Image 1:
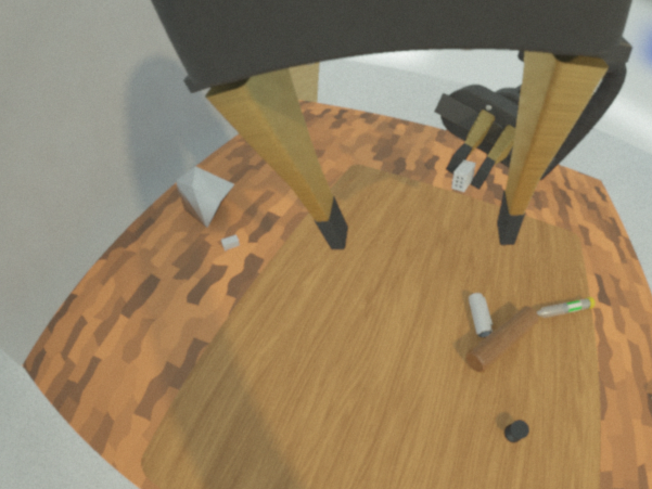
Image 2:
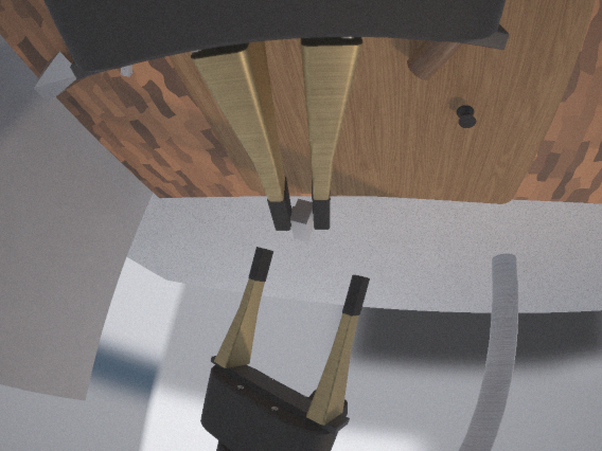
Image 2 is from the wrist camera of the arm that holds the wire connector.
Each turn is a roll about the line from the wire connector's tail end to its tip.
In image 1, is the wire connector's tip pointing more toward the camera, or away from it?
toward

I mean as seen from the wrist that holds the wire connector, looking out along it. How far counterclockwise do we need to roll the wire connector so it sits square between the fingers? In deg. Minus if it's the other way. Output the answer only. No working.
18

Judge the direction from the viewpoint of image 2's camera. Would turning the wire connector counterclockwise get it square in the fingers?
yes

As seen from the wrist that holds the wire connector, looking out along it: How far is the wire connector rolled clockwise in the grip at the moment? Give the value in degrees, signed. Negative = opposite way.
18

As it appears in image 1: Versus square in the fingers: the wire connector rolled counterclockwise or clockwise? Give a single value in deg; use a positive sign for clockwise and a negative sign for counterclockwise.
-18
